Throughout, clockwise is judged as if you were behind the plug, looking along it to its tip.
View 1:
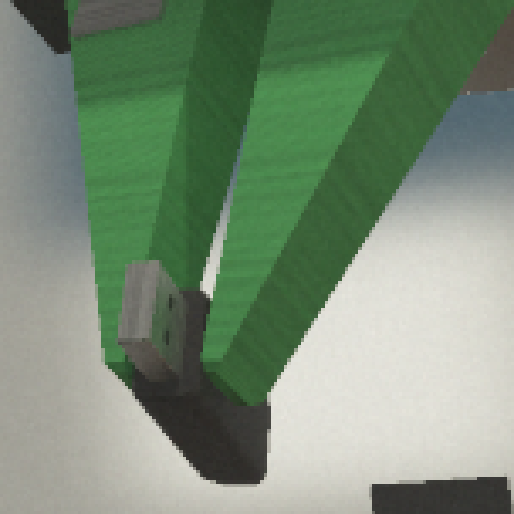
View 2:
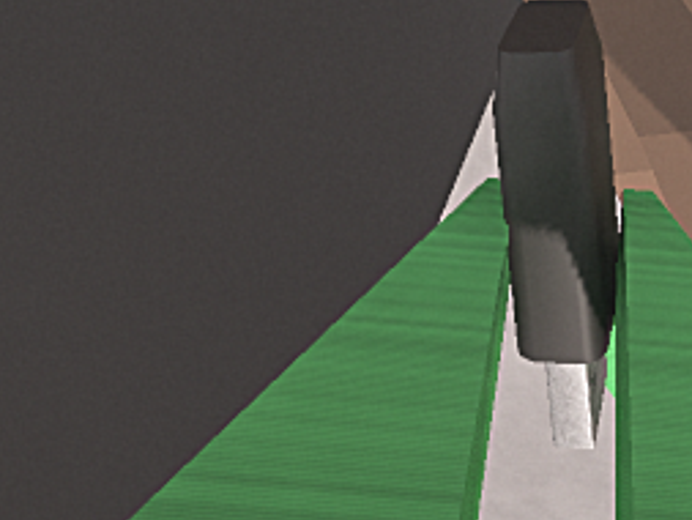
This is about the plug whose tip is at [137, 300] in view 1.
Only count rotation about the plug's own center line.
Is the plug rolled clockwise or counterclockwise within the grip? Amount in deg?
clockwise, 7°

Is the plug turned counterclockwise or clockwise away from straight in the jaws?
clockwise
